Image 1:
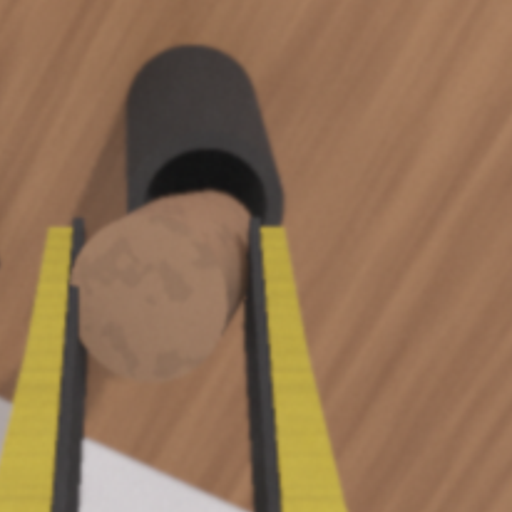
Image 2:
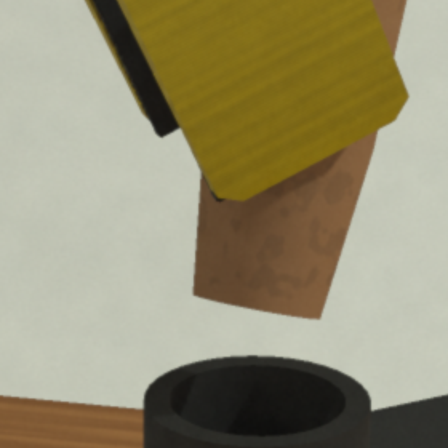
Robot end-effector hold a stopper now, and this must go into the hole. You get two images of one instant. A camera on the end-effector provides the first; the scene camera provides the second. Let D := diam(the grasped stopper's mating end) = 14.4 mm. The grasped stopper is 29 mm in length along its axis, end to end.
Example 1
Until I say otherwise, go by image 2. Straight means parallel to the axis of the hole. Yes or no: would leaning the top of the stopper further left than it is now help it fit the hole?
yes

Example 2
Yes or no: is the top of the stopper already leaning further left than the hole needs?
no

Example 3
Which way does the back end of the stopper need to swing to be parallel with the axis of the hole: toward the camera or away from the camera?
toward

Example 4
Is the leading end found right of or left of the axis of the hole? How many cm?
left, 0.02 cm

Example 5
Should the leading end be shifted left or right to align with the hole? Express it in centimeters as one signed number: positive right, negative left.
0.02
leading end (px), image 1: (210, 239)
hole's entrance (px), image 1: (205, 206)
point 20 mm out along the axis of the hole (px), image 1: (217, 286)
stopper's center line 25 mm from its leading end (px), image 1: (158, 288)
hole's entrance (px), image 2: (257, 400)
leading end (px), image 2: (256, 306)
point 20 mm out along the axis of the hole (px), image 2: (261, 178)
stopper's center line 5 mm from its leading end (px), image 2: (267, 248)
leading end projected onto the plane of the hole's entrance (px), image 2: (254, 400)
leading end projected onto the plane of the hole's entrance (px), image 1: (205, 207)
